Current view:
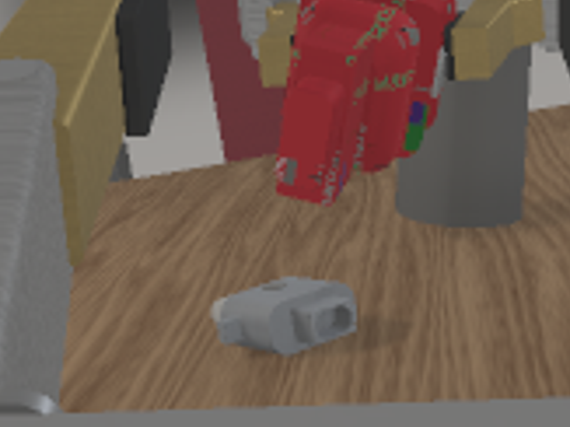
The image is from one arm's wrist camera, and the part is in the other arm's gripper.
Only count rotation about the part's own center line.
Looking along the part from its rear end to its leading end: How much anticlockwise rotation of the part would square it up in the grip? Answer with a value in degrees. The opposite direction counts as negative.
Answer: -15.7
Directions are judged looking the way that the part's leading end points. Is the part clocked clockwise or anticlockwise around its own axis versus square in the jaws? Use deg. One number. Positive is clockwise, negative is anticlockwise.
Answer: -15.7
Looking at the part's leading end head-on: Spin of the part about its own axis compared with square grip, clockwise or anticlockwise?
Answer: Clockwise
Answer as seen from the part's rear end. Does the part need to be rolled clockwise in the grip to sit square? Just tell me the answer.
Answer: Yes
